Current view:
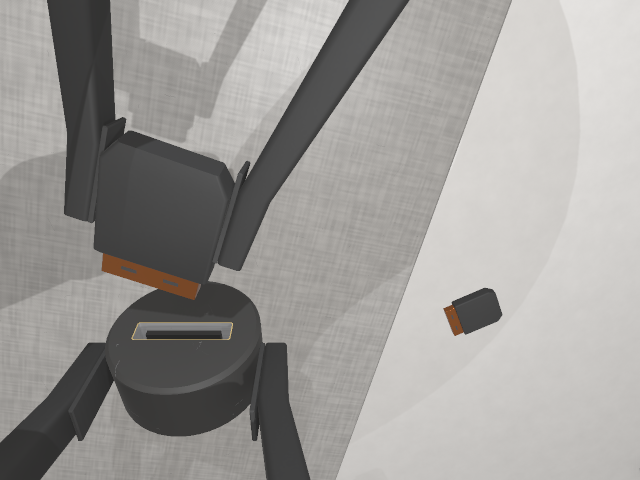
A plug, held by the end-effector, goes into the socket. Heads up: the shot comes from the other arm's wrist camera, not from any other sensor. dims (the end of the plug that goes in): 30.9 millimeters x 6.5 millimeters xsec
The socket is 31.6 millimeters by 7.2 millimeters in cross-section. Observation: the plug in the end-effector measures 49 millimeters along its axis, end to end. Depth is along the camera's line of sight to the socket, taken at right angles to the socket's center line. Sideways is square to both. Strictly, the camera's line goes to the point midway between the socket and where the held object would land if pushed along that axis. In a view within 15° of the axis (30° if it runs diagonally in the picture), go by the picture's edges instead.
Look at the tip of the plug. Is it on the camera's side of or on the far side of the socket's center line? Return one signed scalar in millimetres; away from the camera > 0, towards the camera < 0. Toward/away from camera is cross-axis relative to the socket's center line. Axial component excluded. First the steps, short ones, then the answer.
Tip at (152, 279), socket at (183, 331)
Gap along the axis ≈ 14.3 mm
Pushed straight in, it lands at (160, 310)
Its miss has a component of 25.8 px away from the camera
Scale that way ≈ 2.03 px/mm
Offset = 25.8 / 2.03 = 12.7 mm
Answer: 12.7
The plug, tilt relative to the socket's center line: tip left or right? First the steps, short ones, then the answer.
Tip at (152, 279)
30 mm back along its center line: (164, 208)
If it were straight, that would be at (130, 202)
The difference has a component of 30.6 px right
At about 3.59 px/mm, that's 30.6 / 3.59 = 8.5 mm
Its tail end leans asin(8.5 / 30) = 16° that way, so its tip points left
Answer: left
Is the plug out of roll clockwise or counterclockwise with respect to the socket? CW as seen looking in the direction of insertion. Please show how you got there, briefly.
Across its tip, its midline runs from (105, 265) to (197, 294)
Matched to the socket, that would run from (103, 268) to (198, 290)
So it's rolled about 6° clockwise
Answer: clockwise
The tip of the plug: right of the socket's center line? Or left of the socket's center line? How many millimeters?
left, 5.4 mm
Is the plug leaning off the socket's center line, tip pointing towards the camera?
no
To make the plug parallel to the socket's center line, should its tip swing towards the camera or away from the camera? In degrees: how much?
towards, 9°
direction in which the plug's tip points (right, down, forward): [-0.32, 0.75, 0.58]
